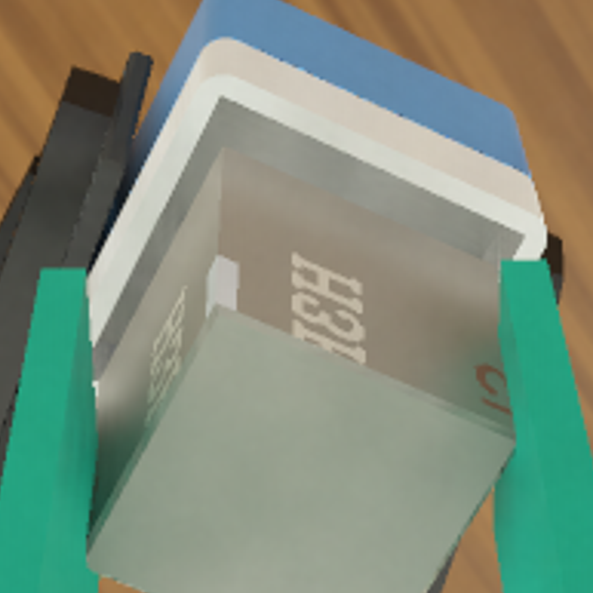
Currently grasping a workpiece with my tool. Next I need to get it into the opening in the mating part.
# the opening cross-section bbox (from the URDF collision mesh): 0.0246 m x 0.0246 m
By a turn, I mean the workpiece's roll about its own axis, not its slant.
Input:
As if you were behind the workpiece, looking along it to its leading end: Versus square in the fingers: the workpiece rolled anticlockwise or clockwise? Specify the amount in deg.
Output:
Clockwise, 27°
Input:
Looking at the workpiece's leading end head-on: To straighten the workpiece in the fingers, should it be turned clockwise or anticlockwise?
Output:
Clockwise
